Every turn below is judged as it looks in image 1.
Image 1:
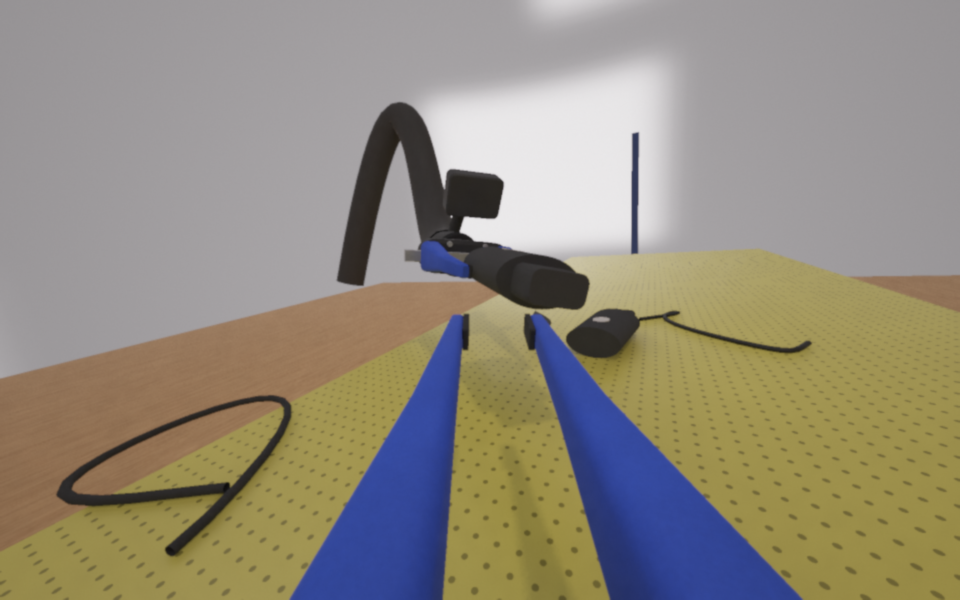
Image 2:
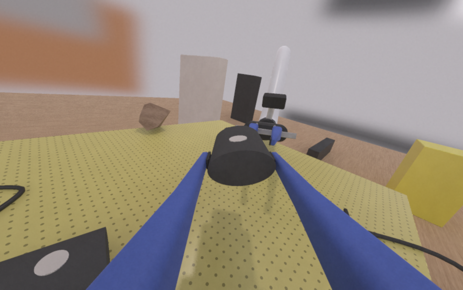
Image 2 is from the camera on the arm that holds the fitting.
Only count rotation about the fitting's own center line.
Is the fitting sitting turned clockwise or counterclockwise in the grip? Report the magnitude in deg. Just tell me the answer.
6° clockwise
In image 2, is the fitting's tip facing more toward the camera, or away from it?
away
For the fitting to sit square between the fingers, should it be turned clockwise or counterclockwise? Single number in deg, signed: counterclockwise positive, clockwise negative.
6
